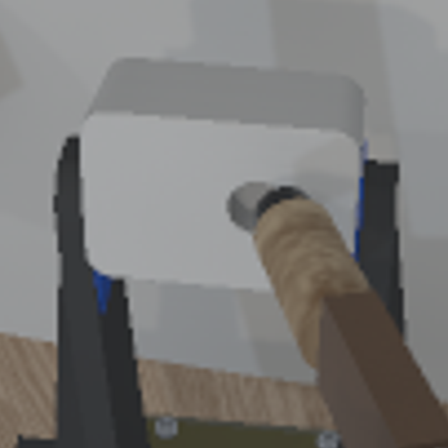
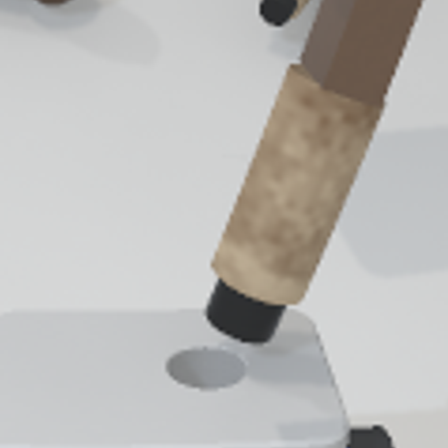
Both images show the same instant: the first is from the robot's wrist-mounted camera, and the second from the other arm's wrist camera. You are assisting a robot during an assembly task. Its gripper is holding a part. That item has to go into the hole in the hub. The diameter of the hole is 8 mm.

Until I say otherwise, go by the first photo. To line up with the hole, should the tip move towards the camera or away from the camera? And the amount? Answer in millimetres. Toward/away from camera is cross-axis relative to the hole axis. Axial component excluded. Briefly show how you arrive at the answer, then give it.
The first photo: tip at [282, 211], hole at [258, 209]
The second photo: tip at [238, 325], hole at [207, 366]
Let g be the gap along the axis, d the offset away from the first photo's camera, and s the offset to the right in the first photo
s ≈ 3.0 mm
In the first photo it looks -0.4 mm out along the axis: 0.56 g + 0.83 d - 0.01 s = -0.4
In the second photo it looks 4.3 mm out along the axis: 0.84 g - 0.54 d = 4.3
Solving: g = 3.4 mm, d = -2.7 mm
=> away, 2.7 mm
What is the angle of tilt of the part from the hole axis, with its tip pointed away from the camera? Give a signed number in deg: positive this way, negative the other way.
5
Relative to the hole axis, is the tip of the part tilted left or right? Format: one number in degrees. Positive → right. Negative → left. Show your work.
Tip at [282, 211]
30 mm back along its center line: [354, 356]
If it were straight, that would be at [258, 369]
The difference has a component of 92.6 px right
At about 9.64 px/mm, that's 92.6 / 9.64 = 9.6 mm
Its back end leans asin(9.6 / 30) = 19° that way, so its tip points left
=> -19
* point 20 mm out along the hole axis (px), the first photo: [241, 305]
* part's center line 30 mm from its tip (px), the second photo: [350, 50]
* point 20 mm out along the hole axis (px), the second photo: [213, 183]
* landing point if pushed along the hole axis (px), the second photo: [236, 353]
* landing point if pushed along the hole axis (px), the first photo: [284, 196]
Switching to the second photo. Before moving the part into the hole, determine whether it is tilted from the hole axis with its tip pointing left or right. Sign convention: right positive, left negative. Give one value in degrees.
-19
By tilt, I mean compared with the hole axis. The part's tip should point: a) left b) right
b
